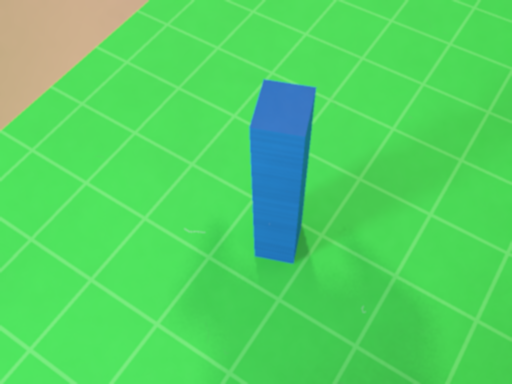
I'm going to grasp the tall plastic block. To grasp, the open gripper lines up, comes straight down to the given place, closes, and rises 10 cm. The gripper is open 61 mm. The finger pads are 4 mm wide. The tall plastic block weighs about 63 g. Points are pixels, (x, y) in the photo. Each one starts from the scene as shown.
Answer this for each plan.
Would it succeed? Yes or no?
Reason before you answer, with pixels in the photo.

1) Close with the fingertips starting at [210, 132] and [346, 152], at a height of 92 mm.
Way in: clear.
The fingers overlap it by 23 mm from their tips.
Width at the pads: 22 mm
Once gripped, the pads press on it head-on.
Weight: about 63 g
Center of mass: [280, 184], 1 mm horizontally from the middle of where it's gripped
The pads can hold that.
Answer: Yes

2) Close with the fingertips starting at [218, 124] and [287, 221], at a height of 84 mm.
Way in: clear.
The fingers overlap it by 31 mm from their tips.
They meet a corner or a slope.
That's too steep for friction to hold.
Answer: No

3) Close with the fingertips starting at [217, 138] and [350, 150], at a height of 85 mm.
Way in: clear.
The fingers overlap it by 30 mm from their tips.
Width at the pads: 22 mm
Once gripped, the pads press on it about 5° from head-on.
Weight: about 63 g
Center of mass: [280, 184], 4 mm horizontally from the middle of where it's gripped
The pads can hold that.
Answer: Yes

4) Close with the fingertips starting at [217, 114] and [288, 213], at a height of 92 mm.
Way in: clear.
The fingers overlap it by 24 mm from their tips.
They meet a corner or a slope.
That's too steep for friction to hold.
Answer: No

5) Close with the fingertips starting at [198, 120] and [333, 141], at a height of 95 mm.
Way in: clear.
The fingers overlap it by 21 mm from their tips.
Width at the pads: 23 mm
Once gripped, the pads press on it head-on.
Weight: about 63 g
Center of mass: [280, 184], 3 mm horizontally from the middle of where it's gripped
The pads can hold that.
Answer: Yes
